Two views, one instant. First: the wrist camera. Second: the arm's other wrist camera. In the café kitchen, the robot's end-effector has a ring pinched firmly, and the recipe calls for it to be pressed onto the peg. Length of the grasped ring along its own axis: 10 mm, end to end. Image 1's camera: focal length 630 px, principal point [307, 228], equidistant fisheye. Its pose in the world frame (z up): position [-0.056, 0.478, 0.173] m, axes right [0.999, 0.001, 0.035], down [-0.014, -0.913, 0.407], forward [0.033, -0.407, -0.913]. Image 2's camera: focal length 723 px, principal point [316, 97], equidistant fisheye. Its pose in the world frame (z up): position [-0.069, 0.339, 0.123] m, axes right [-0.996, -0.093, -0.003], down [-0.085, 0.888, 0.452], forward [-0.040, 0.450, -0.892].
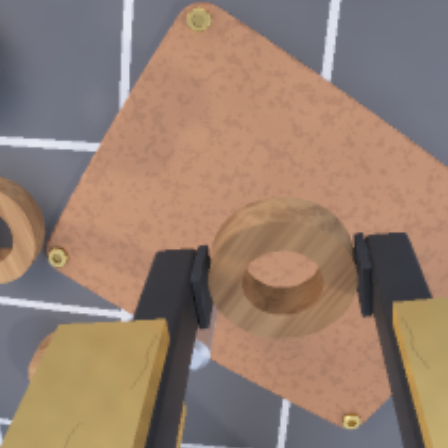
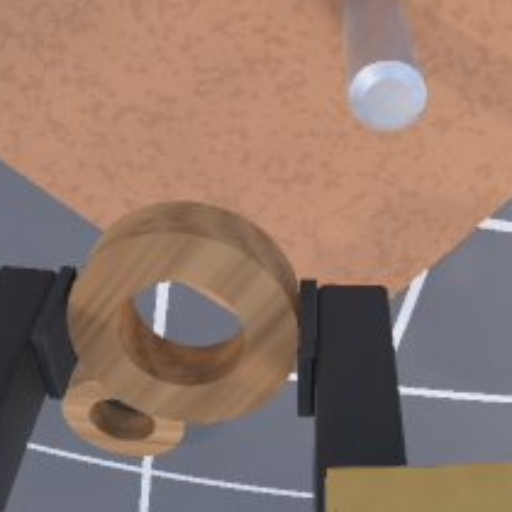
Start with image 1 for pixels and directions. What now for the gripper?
Tilt the ring's rear end 10 degrees closer to the camera, pivoting on its leading end. Shift the ring 19.4 mm left and 36.0 mm farther from the camera. Then guide it straight on.
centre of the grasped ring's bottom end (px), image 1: [282, 257]
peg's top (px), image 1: [189, 358]
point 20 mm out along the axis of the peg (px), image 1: [179, 407]
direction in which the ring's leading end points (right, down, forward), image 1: [-0.04, -0.56, 0.83]
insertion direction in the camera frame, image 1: [-0.04, -0.41, 0.91]
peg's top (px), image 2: [388, 102]
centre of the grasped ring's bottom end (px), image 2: [190, 298]
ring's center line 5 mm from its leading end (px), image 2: [185, 317]
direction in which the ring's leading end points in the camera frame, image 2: [-0.01, -0.29, 0.96]
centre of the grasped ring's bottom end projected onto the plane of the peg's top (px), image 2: [195, 273]
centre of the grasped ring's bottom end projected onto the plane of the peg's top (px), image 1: [282, 246]

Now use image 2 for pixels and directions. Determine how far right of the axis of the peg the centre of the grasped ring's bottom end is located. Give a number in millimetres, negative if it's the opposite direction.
-25.5

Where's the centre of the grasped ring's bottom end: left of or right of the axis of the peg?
left
